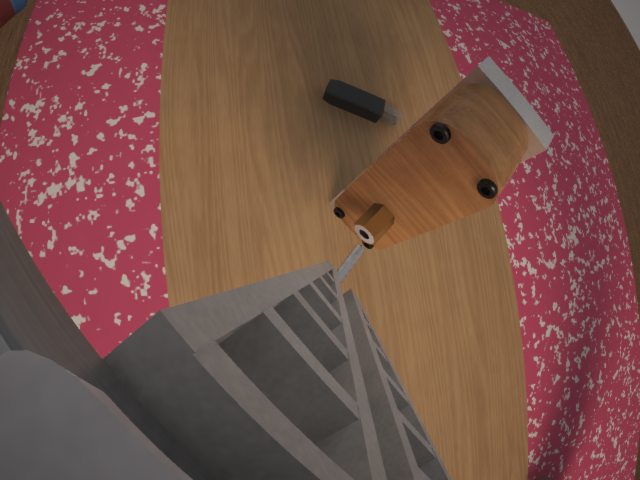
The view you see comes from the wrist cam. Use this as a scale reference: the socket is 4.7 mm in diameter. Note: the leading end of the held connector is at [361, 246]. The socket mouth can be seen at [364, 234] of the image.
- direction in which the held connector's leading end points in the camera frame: [0.60, -0.74, 0.32]
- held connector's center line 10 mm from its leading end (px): [345, 268]
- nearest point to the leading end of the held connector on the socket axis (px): [356, 241]
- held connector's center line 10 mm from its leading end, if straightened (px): [343, 265]
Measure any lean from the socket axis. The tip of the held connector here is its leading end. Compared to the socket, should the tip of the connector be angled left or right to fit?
Right.
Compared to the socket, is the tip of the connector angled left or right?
Left.
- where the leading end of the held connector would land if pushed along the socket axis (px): [368, 239]
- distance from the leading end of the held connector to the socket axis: 2 mm
